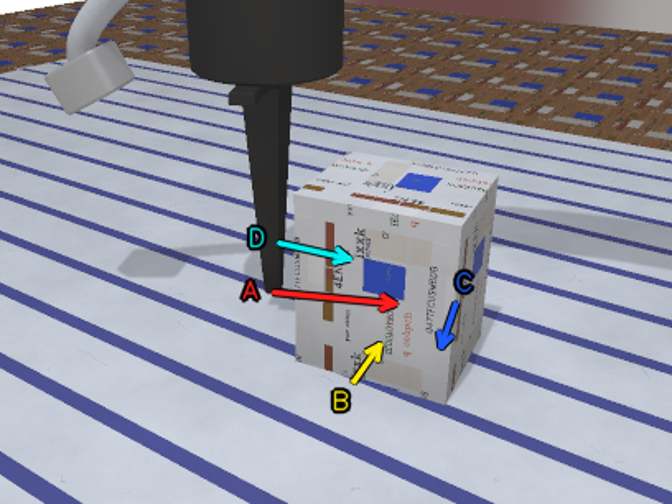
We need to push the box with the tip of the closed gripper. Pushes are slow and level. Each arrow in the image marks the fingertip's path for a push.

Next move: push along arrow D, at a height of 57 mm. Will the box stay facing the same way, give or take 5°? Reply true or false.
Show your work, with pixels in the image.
The push goes from (279, 243) to (348, 258).
In the image, it goes mostly right.
The center of mass is at (394, 270). Projected to the push's height, it's at (395, 252).
The push's line passes below the center of mass.
Pushing right, below the center of mass, turns it counterclockwise.
Answer: false
